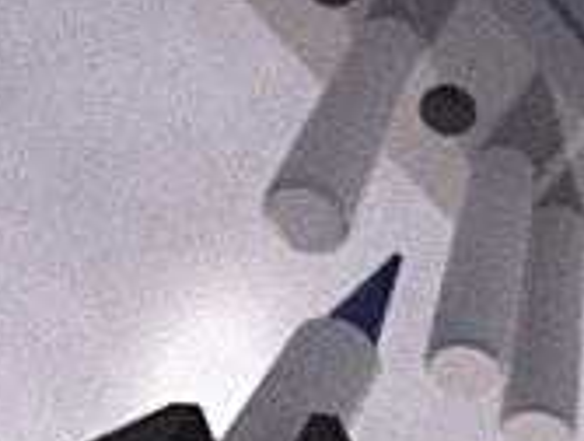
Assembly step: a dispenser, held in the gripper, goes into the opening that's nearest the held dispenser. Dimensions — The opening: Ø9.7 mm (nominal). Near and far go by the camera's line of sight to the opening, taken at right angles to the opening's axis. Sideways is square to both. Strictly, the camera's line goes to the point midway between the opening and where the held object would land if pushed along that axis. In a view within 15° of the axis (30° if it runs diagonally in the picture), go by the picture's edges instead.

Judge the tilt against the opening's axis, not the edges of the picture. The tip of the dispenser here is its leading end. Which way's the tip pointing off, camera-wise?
Away from the camera.
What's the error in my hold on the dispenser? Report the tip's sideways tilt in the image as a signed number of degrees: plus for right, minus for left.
8°
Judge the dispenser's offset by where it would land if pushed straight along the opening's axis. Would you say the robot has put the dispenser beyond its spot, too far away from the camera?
Yes
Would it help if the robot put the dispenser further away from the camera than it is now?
No
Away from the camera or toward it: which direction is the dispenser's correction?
Toward the camera.
